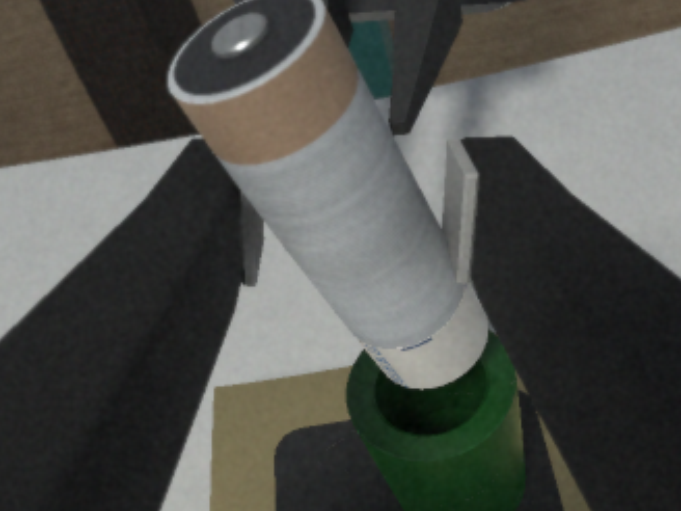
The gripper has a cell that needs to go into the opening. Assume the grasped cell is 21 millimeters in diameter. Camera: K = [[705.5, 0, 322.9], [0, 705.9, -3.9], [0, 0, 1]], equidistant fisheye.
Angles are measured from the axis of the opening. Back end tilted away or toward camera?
away

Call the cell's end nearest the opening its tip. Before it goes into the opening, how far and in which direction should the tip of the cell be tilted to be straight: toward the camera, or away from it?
2.1° away from the camera

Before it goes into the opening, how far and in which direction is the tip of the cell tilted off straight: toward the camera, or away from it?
2.1° toward the camera

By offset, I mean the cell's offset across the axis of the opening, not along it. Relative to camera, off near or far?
Far

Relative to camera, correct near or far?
Near

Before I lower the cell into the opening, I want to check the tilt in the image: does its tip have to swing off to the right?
No

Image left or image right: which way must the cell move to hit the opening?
Image left

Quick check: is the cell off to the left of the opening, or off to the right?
It's off to the right.
